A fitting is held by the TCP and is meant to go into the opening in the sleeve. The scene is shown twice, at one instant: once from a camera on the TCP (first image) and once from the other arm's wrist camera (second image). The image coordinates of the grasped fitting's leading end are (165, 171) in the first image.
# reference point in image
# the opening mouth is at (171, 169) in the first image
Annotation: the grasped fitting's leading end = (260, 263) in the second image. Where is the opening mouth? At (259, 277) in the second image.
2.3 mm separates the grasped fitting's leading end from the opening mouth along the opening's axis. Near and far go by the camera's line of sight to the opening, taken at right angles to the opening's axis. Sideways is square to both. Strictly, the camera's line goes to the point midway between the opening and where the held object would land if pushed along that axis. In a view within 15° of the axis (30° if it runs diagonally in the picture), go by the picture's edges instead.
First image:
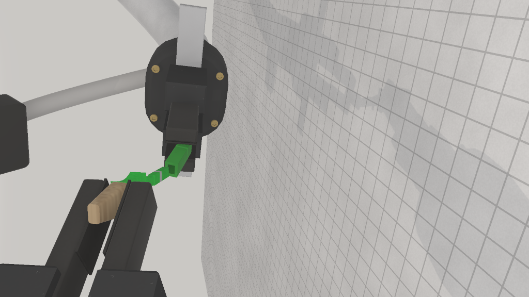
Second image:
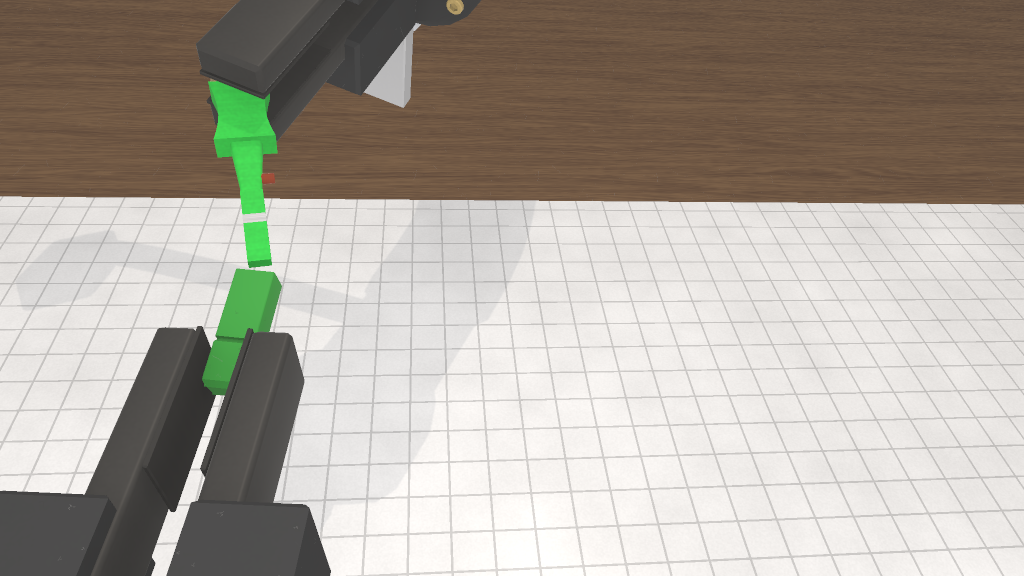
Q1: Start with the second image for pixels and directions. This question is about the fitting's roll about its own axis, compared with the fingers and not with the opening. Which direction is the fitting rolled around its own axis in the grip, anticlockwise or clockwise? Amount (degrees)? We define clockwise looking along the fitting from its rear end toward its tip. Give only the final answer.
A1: Anticlockwise, 2°
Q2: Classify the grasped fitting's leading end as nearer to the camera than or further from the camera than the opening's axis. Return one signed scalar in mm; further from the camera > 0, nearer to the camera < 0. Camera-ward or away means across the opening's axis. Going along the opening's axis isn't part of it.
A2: -1
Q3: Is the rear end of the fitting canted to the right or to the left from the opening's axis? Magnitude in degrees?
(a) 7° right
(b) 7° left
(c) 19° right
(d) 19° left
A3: d
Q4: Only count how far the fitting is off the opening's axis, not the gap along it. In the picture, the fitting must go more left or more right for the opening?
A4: More right
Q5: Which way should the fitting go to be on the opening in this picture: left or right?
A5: right
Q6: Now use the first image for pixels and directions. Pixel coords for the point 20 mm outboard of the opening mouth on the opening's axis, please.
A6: (155, 194)
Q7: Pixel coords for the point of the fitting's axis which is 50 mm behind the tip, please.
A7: (109, 204)
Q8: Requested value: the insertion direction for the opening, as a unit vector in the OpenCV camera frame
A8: [0.13, -0.49, 0.86]
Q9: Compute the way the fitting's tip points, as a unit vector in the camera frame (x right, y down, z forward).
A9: [0.14, -0.17, 0.98]
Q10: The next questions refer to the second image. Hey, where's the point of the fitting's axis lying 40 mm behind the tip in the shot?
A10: (241, 101)
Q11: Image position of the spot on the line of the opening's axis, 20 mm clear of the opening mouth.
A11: (283, 194)
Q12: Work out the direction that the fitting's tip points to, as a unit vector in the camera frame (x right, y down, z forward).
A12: [0.23, 0.89, -0.39]
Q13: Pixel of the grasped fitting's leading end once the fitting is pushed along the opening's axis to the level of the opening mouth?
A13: (256, 273)
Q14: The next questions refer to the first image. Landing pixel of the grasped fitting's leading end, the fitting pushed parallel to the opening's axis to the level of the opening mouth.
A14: (167, 168)
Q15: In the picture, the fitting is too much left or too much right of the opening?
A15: Too much left
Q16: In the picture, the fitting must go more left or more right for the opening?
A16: More right
